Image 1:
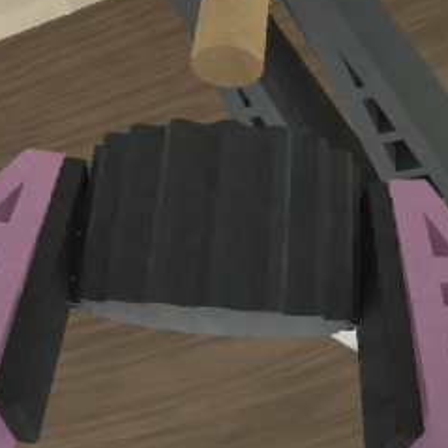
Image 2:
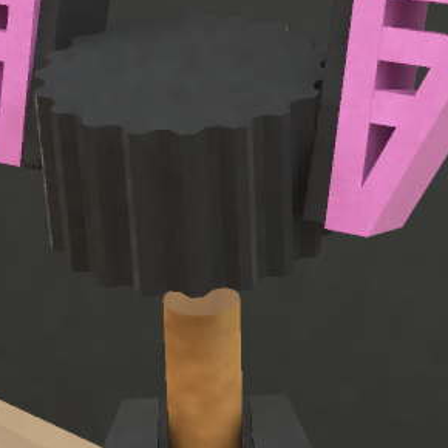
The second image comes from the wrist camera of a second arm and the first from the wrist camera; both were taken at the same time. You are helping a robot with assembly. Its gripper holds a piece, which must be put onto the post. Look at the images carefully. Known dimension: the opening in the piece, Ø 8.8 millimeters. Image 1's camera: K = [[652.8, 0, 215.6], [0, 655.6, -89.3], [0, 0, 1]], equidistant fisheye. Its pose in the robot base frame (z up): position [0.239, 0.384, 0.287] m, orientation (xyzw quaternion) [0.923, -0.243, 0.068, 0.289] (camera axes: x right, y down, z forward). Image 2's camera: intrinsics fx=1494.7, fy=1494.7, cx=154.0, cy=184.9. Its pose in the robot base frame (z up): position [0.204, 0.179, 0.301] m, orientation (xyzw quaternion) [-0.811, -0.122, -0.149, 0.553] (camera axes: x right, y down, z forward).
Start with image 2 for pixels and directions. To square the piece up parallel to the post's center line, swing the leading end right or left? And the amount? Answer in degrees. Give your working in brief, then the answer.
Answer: Leading end at (190, 221)
10 mm back along its center line: (185, 135)
If it were straight, that would be at (187, 131)
The difference has a component of 2.0 px left
At about 9.83 px/mm, that's 2.0 / 9.83 = 0.2 mm
Its tail end leans asin(0.2 / 10) = 1° that way, so its leading end points right
=> Left, 1 degree
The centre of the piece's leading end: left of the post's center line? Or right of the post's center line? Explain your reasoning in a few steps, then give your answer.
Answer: Leading end at (190, 221), post at (201, 299)
Gap along the axis ≈ 11.1 mm
Pushed straight on, it lands at (193, 317)
Its miss has a component of 8.3 px left
Scale that way ≈ 9.21 px/mm
Offset = 8.3 / 9.21 = 0.9 mm
=> Left
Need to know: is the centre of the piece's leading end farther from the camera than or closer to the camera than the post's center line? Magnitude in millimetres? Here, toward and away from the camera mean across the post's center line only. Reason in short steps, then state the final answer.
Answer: Image 2: leading end at (190, 221), post at (201, 299)
Image 1: leading end at (226, 171), post at (226, 67)
Let g be the gap along the axis, d the offset away from image 2's camera, and s the offset to the right in image 2
s ≈ -0.9 mm
In image 2 it looks 8.1 mm out along the axis: 0.9 g + 0.43 d = 8.1
In image 1 it looks 11.7 mm out along the axis: 0.82 g - 0.5 d - 0.28 s = 11.7
Solving: g = 11.2 mm, d = -4.6 mm
=> Closer, 4.6 mm
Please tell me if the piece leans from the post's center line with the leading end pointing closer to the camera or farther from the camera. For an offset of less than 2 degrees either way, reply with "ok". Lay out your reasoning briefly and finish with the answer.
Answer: If it were straight, the piece would be seen about 68° from end-on
It's seen about 61° from end-on
Its tail end leans 68 - 61 = 7° closer to the camera, so its leading end points farther from the camera
=> Farther
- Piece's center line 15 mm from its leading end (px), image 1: (214, 302)
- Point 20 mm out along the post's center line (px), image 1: (205, 228)
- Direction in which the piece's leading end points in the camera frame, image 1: [0.08, -0.74, 0.66]
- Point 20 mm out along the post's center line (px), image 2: (196, 127)
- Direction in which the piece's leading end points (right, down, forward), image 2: [0.06, 0.88, 0.47]
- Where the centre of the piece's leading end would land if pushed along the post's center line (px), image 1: (235, 89)
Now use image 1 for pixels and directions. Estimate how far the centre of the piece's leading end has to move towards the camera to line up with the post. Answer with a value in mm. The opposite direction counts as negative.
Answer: 4.5
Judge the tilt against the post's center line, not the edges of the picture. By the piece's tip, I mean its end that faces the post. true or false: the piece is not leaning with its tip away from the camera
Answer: true
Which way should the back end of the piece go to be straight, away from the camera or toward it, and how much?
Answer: Toward the camera, 7 degrees.
